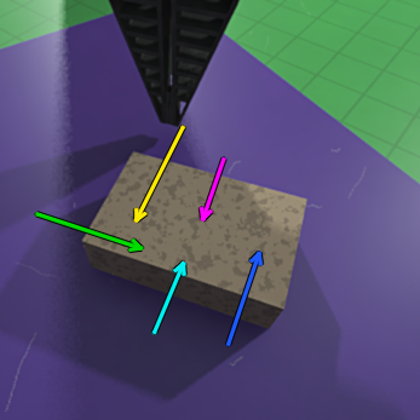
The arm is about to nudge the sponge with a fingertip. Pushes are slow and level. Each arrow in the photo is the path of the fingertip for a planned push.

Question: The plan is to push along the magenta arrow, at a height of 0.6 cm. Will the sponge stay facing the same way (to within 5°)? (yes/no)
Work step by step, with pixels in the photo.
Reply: The push goes from [223, 159] to [203, 218].
In the photo, it goes mostly down.
The center of mass is at [196, 234]. Projected to the push's height, it's at [195, 241].
The push's line passes through the center of mass.
Pushing down, through the center of mass, slides it with almost no turn.
Answer: yes
